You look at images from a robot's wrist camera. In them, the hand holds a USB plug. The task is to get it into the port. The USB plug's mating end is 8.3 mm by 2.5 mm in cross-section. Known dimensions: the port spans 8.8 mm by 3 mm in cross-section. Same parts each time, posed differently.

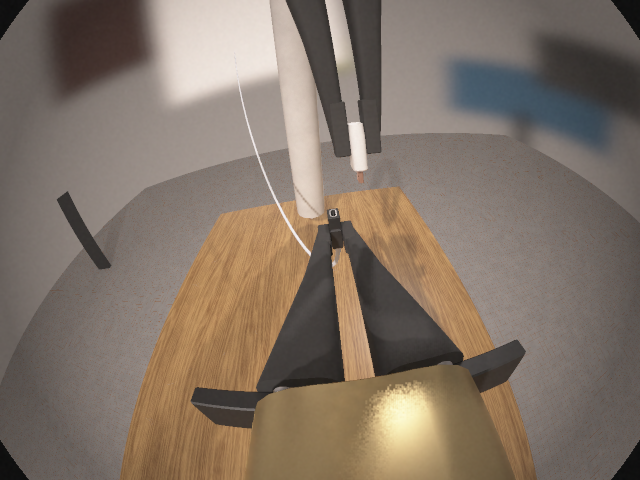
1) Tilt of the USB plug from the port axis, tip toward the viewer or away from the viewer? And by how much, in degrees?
0°
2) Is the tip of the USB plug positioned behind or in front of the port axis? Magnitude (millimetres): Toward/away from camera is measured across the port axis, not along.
in front, 15.8 mm
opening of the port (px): (333, 213)
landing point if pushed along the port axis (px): (363, 222)

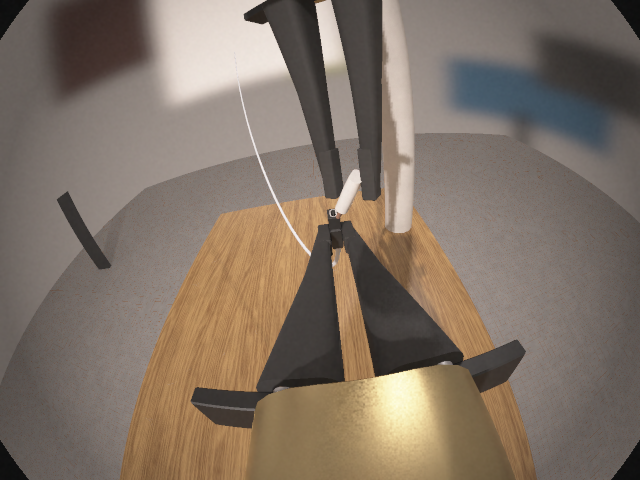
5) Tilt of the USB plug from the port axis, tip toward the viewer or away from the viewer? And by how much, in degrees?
away, 22°
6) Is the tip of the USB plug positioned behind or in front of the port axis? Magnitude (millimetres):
in front, 8.3 mm
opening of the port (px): (333, 213)
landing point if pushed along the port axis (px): (340, 218)

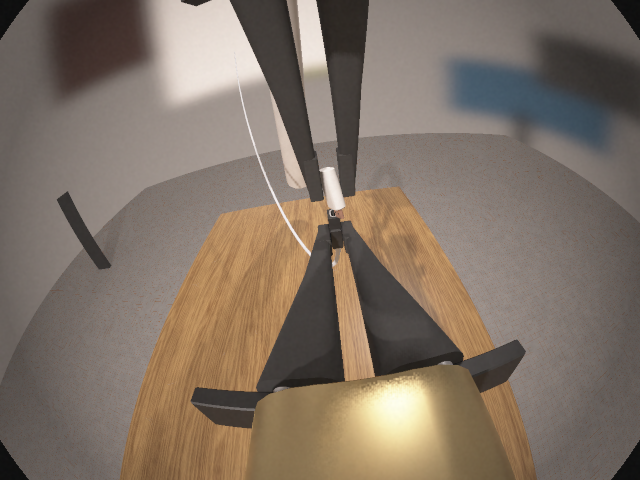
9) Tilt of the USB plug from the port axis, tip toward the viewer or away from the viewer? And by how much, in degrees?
toward, 4°
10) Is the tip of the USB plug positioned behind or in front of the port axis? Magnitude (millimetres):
in front, 8.3 mm
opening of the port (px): (333, 213)
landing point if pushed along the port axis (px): (340, 218)
